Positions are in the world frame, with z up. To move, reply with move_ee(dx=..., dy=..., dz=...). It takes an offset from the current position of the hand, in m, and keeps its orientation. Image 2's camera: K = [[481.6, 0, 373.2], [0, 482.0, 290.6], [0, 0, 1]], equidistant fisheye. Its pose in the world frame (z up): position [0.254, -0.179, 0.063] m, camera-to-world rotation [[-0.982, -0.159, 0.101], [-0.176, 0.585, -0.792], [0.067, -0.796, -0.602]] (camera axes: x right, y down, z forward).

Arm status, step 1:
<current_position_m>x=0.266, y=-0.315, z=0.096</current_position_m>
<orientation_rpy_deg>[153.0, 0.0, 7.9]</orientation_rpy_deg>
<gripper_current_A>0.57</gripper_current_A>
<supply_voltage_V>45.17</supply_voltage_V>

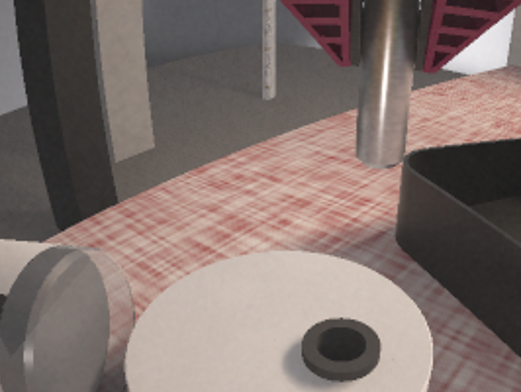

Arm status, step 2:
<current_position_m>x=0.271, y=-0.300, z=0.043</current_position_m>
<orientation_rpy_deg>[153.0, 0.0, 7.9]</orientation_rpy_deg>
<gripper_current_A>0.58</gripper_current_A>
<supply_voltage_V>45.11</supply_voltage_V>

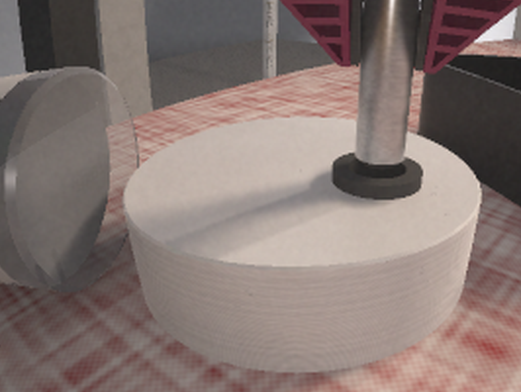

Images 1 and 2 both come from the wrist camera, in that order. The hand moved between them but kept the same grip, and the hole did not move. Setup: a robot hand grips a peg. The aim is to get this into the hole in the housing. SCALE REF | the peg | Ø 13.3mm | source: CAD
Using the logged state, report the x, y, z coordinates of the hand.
x=0.271, y=-0.300, z=0.043
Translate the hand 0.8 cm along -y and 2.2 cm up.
move_ee(dx=0.000, dy=-0.008, dz=0.022)
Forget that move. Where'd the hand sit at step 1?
x=0.266, y=-0.315, z=0.096
